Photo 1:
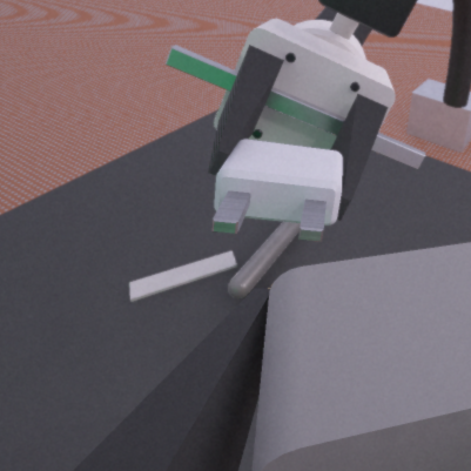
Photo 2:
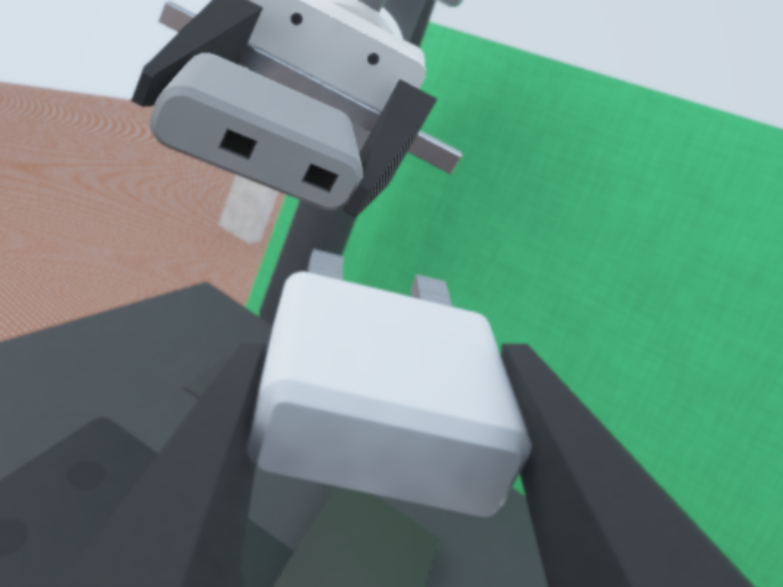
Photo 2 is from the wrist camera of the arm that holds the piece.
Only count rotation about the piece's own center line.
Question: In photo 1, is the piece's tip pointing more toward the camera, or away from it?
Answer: Toward

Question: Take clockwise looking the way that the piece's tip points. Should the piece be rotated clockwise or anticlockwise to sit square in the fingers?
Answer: Anticlockwise

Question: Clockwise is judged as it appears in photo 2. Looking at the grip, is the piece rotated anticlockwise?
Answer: No

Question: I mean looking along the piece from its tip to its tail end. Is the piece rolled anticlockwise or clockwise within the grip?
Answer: Anticlockwise
